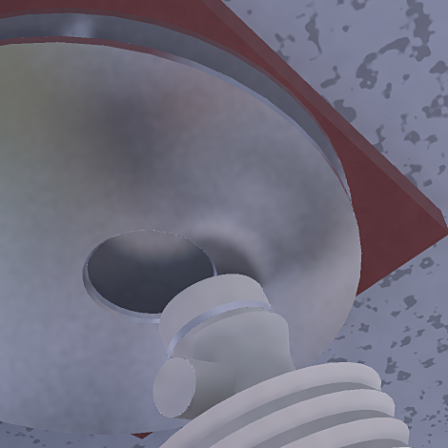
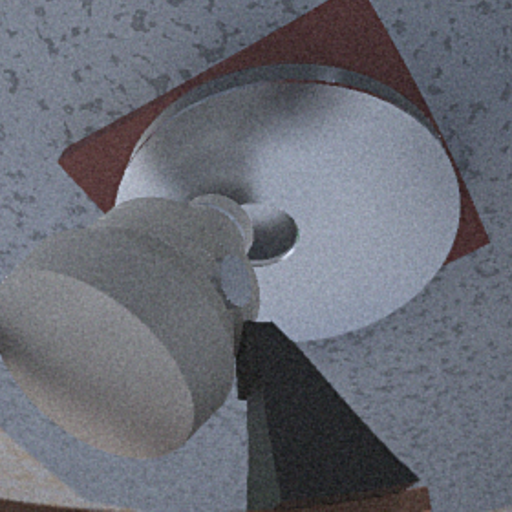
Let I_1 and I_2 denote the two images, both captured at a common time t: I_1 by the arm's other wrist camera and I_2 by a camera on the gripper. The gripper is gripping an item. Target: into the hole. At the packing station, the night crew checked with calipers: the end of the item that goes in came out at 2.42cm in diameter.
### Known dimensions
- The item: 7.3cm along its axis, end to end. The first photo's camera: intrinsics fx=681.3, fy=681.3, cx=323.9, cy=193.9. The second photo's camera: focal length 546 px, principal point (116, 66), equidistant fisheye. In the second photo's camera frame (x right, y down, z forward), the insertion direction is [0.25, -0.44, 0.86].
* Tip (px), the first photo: (210, 308)
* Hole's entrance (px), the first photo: (150, 279)
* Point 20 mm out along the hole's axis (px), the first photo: (142, 351)
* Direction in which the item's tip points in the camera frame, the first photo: [-0.43, -0.69, 0.58]
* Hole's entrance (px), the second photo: (255, 236)
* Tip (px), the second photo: (218, 227)
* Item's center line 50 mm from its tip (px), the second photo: (136, 318)
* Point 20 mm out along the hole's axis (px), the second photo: (251, 282)
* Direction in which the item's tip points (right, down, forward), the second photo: [0.54, -0.21, 0.81]
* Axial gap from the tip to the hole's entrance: 4.4 mm
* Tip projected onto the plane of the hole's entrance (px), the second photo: (219, 218)
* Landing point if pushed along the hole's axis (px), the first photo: (211, 293)
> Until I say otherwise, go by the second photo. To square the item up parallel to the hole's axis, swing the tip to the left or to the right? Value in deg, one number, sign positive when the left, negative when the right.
+18
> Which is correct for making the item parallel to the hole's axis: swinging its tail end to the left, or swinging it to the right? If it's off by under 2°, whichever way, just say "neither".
Right
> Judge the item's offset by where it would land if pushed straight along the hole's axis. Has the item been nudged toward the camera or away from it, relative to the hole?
Toward it
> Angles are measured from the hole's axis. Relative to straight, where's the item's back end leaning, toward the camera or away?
It's leaning toward the camera.
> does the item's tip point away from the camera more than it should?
yes
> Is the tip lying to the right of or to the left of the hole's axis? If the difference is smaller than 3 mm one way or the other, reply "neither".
Left
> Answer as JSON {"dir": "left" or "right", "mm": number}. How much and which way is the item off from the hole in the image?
{"dir": "left", "mm": 12.1}
